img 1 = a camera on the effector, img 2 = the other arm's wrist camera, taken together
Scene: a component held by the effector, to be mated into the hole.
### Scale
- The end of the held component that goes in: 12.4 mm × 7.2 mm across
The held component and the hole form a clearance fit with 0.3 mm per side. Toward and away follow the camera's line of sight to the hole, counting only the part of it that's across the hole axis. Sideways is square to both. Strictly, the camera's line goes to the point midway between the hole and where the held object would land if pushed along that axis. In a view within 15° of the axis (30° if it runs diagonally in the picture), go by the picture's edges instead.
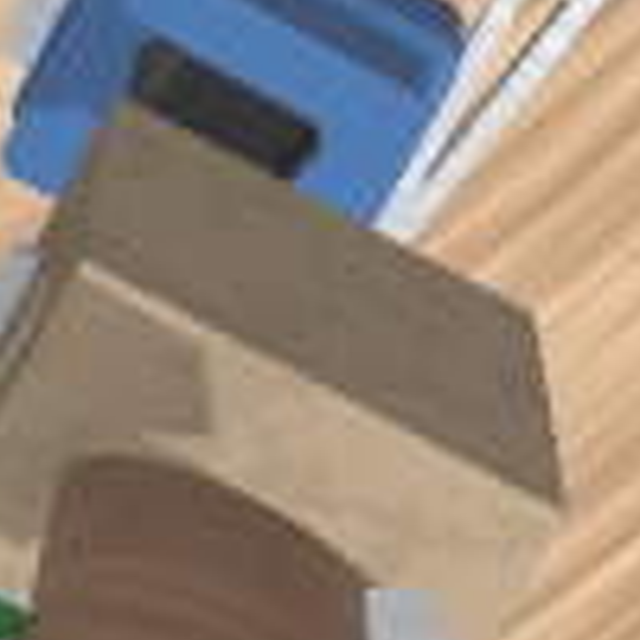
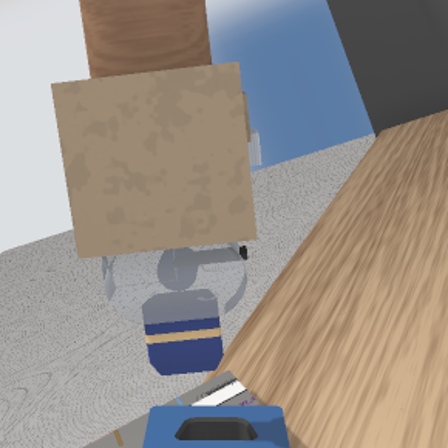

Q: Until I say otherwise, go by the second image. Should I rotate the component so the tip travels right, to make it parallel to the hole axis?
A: No
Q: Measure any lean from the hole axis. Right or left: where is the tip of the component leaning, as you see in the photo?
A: right
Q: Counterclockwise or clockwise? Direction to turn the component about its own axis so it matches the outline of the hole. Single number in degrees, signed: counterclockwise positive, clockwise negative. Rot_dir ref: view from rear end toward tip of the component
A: +1
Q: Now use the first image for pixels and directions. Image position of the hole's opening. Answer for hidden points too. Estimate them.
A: (210, 135)
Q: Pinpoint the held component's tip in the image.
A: (250, 214)
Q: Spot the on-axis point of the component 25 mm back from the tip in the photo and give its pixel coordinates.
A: (239, 367)
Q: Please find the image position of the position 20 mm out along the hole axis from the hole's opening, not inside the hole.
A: (166, 222)
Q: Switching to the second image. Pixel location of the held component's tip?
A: (189, 367)
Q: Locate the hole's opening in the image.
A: (216, 428)
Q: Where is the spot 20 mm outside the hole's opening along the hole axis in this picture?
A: (216, 318)
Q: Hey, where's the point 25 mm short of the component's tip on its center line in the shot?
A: (170, 223)
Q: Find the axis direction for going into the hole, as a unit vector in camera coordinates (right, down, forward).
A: [0.00, 0.98, 0.22]
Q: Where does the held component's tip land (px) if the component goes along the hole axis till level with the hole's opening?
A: (189, 429)
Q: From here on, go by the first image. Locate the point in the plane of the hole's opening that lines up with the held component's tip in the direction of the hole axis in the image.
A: (270, 164)
